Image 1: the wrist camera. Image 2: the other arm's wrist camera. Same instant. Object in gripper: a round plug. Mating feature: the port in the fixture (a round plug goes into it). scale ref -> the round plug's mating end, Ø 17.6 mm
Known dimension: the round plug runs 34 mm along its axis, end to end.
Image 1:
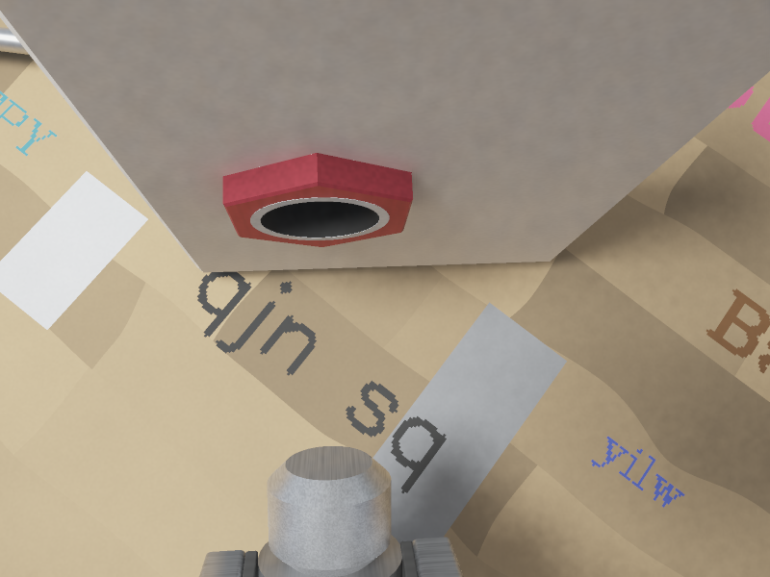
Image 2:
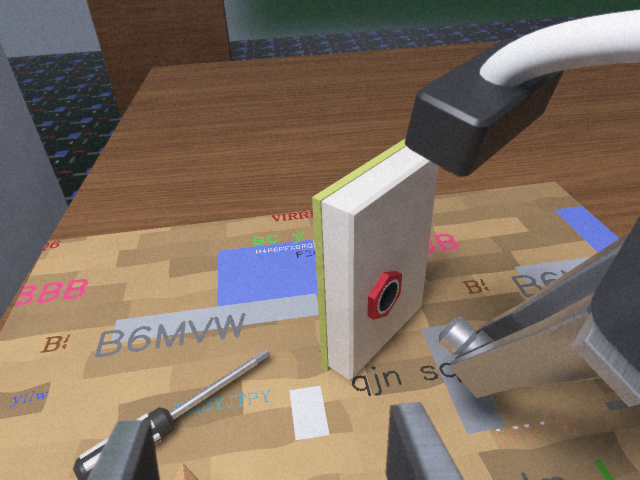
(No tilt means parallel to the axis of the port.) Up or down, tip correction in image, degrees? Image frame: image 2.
Down 15°
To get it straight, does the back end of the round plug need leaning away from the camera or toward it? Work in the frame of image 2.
Toward the camera
